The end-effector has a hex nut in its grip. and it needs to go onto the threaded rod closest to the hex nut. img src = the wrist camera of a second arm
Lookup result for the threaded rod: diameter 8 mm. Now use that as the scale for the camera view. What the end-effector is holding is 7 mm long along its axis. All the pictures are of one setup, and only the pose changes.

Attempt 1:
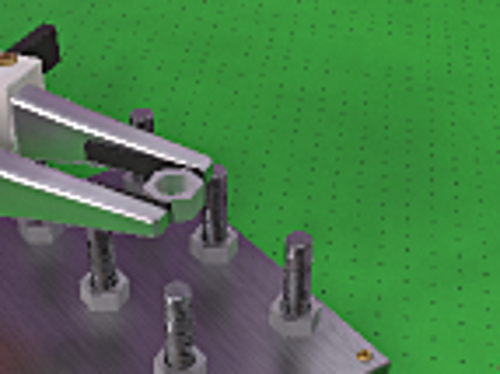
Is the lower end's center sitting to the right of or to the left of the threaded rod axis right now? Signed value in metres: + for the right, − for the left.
+0.0002

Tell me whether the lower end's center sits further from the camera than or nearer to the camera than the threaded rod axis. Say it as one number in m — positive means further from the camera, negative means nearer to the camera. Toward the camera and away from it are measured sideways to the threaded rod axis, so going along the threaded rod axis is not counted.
+0.0002

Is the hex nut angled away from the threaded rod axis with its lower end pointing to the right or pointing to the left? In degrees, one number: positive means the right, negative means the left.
+2

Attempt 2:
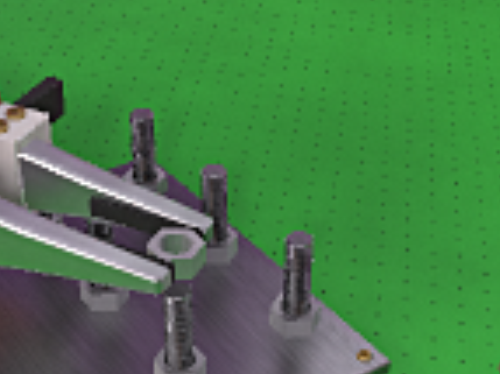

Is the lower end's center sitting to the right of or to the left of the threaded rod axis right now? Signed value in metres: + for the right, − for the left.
0.0000

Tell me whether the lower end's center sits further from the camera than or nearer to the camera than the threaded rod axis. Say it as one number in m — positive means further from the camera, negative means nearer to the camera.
0.0000

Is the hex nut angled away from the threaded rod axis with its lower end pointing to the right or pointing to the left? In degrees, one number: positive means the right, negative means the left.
0

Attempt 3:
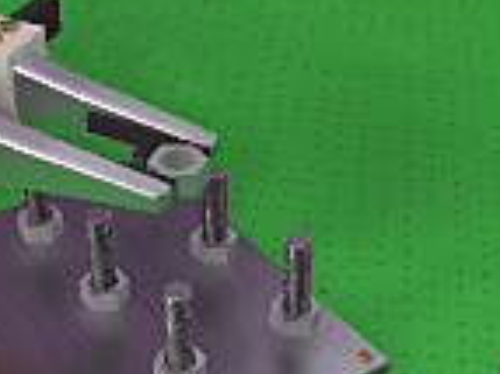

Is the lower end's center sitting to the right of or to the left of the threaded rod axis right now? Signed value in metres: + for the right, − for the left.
+0.0012

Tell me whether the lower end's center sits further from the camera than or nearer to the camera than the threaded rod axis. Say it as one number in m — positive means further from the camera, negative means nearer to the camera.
-0.0008

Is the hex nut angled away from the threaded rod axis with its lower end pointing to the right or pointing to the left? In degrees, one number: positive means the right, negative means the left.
-1

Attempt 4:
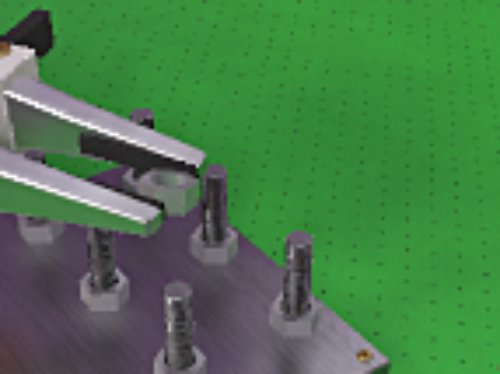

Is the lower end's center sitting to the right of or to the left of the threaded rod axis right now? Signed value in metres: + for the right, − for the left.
-0.0018

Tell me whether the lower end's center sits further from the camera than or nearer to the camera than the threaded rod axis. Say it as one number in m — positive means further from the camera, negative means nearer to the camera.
+0.0013

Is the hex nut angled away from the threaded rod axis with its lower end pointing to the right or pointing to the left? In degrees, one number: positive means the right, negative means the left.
-6

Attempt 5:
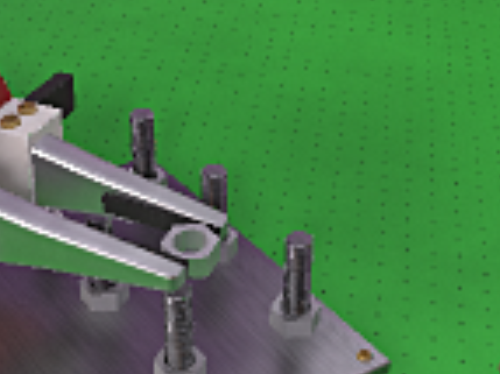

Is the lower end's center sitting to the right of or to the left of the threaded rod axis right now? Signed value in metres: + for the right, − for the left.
+0.0038

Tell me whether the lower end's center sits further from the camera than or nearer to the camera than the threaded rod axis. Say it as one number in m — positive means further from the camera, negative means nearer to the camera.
-0.0022

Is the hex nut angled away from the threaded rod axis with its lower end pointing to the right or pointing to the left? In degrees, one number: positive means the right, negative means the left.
+3
